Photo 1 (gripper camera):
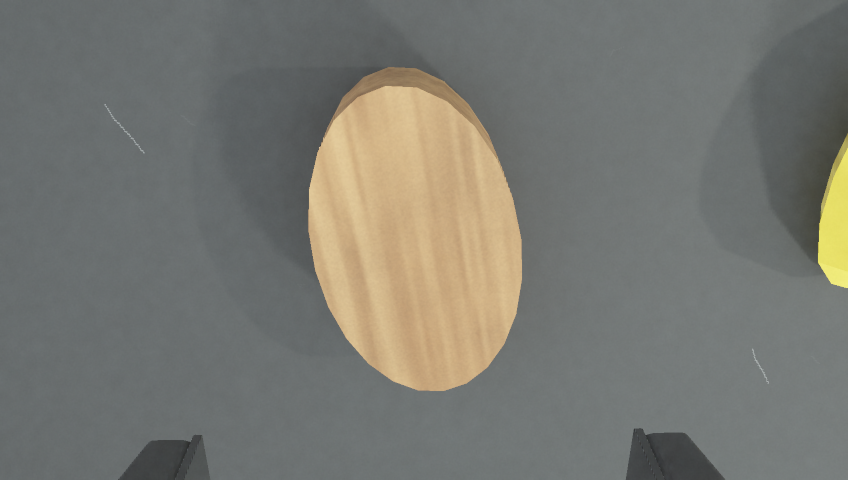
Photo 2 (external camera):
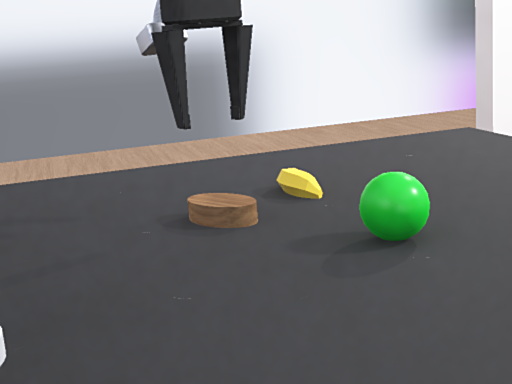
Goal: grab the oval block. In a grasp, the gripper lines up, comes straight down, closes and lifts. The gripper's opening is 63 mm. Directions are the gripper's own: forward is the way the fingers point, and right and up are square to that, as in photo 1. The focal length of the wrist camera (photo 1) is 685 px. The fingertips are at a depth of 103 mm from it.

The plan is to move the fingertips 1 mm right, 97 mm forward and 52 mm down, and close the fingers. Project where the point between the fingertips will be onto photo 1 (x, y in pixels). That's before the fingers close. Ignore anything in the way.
(419, 368)

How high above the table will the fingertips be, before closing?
7 mm

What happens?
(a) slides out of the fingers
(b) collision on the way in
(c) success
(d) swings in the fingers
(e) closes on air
a
